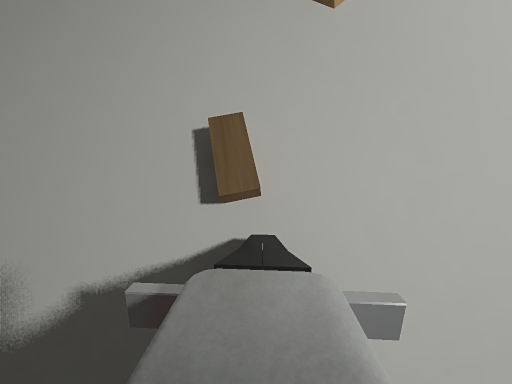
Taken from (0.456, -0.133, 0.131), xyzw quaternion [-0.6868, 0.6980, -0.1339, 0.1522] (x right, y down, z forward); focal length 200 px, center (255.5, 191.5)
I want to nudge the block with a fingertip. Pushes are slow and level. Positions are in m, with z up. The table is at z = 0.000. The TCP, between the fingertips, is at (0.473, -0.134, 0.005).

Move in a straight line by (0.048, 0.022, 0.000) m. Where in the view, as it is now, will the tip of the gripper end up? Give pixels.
(229, 177)

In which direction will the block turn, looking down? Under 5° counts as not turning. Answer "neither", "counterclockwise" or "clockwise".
clockwise
